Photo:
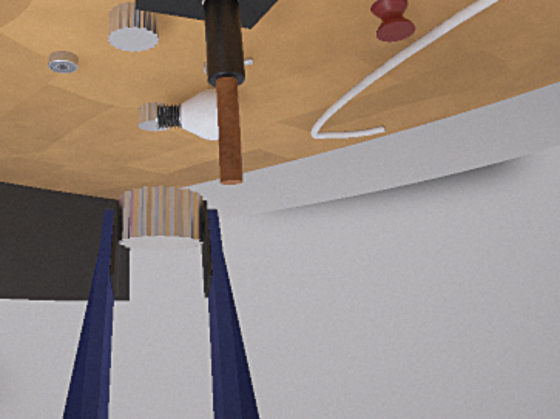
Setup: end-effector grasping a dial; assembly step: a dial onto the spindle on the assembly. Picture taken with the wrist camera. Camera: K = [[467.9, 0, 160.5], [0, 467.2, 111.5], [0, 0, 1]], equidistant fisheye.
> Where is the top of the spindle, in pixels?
(231, 182)
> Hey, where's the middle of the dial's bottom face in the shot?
(161, 198)
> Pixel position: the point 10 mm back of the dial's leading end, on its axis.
(161, 230)
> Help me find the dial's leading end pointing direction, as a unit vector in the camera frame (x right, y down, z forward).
[0.01, -0.90, 0.44]
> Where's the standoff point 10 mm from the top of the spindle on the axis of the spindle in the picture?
(232, 211)
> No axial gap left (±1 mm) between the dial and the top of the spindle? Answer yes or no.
no
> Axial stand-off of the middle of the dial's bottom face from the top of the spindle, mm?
8 mm
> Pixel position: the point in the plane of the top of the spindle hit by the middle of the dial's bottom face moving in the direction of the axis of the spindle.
(161, 171)
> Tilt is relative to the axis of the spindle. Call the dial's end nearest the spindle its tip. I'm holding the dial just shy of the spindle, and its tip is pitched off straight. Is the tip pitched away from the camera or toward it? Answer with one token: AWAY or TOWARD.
AWAY
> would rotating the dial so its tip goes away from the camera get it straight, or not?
no
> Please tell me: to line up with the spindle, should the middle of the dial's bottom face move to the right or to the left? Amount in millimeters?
right, 23 mm
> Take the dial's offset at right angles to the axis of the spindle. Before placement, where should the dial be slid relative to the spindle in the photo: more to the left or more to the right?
It should be slid more to the right.
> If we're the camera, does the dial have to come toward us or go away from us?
away from us
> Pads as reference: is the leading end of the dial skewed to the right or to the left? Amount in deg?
right, 0.4°
